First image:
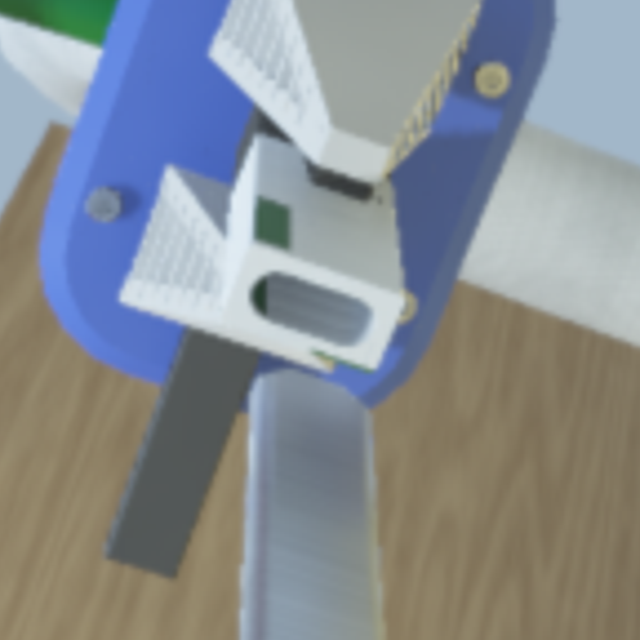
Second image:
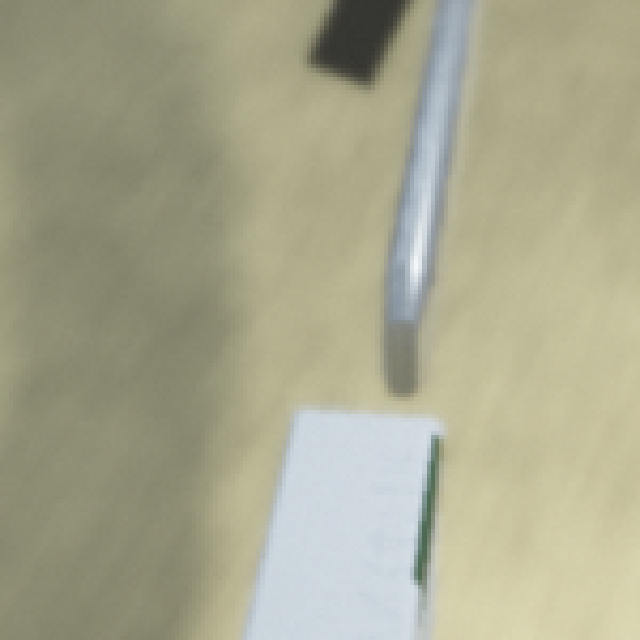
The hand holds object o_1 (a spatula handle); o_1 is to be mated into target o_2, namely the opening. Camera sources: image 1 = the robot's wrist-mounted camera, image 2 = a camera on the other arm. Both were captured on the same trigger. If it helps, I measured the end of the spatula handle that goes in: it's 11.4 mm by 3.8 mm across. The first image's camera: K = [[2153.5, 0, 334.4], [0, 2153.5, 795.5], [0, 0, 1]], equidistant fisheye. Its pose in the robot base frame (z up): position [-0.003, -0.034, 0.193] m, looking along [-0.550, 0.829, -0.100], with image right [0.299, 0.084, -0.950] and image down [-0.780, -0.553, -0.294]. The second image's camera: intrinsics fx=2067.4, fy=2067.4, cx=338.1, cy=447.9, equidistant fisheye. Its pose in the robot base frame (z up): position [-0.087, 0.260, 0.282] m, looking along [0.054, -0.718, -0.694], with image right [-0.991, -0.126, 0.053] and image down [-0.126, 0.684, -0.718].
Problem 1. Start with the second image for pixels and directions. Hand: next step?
It's lined up and straight, so guide it straight in.
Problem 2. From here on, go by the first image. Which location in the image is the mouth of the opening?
[312, 309]
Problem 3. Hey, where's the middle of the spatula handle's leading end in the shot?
[311, 387]
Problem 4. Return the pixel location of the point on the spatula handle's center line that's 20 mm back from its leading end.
[312, 484]
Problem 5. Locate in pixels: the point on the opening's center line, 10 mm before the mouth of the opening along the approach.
[312, 349]
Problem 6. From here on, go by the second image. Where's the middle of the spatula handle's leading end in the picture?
[402, 360]
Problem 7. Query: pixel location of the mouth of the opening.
[366, 521]
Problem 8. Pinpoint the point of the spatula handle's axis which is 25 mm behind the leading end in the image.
[431, 181]
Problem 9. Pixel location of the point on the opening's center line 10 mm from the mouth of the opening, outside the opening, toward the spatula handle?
[382, 425]
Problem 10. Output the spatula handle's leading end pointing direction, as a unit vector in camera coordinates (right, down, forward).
[-0.12, 0.61, -0.78]
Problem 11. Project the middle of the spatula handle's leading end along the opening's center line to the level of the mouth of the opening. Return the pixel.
[374, 522]
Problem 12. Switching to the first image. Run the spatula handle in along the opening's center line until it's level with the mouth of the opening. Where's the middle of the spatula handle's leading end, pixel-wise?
[311, 314]
